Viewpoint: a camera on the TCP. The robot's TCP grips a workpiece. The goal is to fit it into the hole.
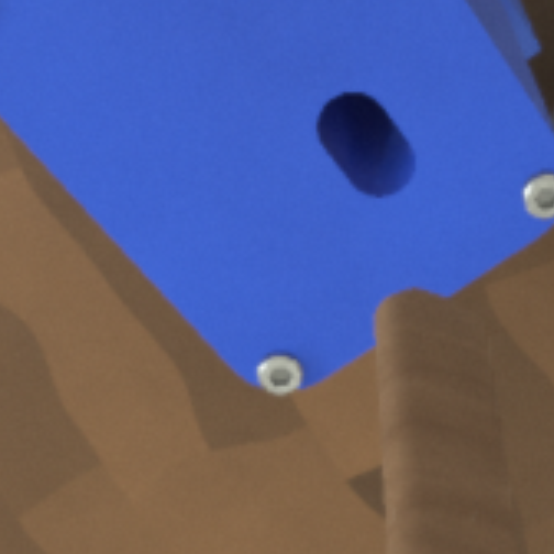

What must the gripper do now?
Tilt the workpiece's back end 4 degrees right, pivoting on its leading end. Roll it 34 degrees clockwise, as seen from its back end. Move the workpiece 3 mm left and 2 mm farther from the camera. Then slide it straight in.
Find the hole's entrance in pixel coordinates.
(366, 145)
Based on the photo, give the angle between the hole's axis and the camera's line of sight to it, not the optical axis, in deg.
25
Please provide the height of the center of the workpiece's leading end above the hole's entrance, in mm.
49
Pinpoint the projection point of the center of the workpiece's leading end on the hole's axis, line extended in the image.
(408, 328)
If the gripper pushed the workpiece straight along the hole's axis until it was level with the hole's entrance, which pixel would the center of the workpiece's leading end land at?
(384, 127)
